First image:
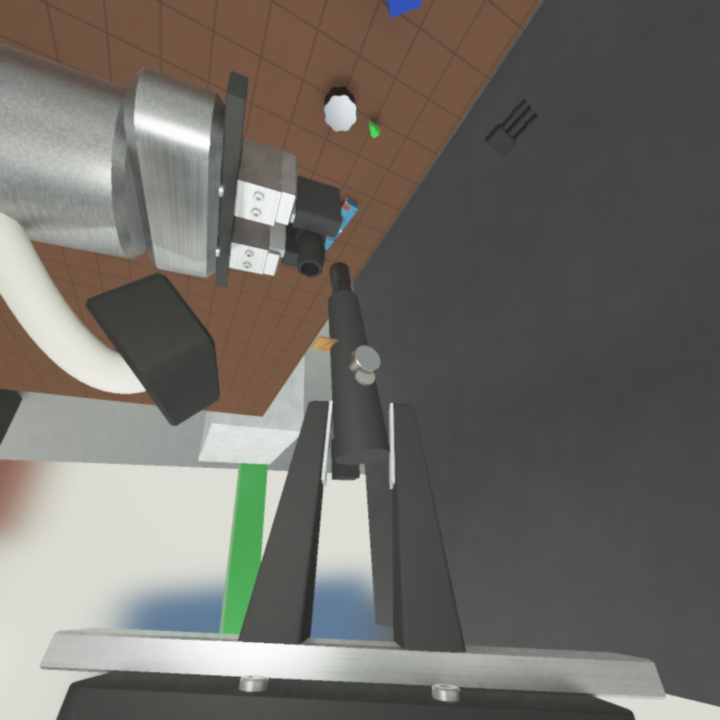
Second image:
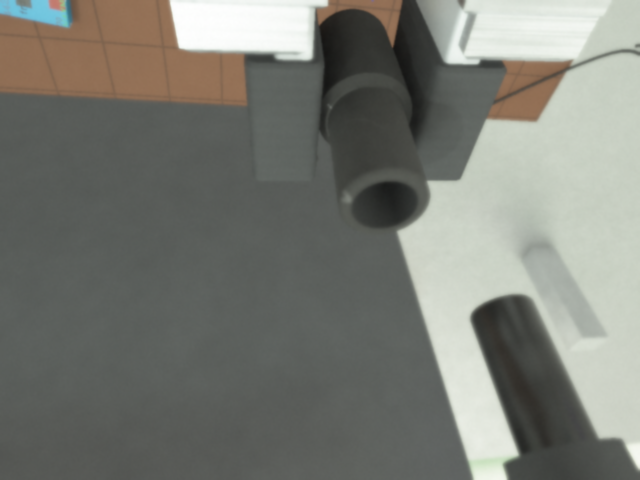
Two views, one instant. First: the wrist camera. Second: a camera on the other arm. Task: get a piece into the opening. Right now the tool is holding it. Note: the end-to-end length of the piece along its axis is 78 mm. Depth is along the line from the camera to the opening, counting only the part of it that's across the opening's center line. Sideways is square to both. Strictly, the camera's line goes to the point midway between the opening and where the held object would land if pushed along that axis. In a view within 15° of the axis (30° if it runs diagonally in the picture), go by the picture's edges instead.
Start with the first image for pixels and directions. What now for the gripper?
Swing the piece's back end 4 deg left and 3 deg to the far side, pivoting on its leading end. Shift the piece 1.3 cm left and 1.2 cm to the far side. Then guide it straight in.
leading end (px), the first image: x=339, y=269
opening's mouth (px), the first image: x=309, y=269
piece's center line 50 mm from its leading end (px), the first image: x=352, y=374
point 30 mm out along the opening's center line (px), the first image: x=308, y=324
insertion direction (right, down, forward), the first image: [-0.04, -0.89, 0.46]
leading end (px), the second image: x=500, y=309
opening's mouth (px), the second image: x=384, y=206
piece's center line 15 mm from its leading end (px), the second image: x=551, y=432
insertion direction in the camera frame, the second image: [-0.06, -0.76, 0.65]
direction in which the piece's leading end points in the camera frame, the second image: [-0.13, -0.80, 0.59]
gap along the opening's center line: 1.0 cm
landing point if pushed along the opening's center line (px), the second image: x=477, y=248
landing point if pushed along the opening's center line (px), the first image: x=338, y=251

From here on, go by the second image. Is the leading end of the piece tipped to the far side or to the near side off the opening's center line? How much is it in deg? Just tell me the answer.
near side, 5 deg

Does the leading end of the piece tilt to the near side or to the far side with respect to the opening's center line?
near side

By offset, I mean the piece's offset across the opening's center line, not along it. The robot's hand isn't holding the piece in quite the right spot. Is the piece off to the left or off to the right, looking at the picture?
It's off to the right.

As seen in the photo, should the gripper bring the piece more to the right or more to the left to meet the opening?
It should bring it more to the left.
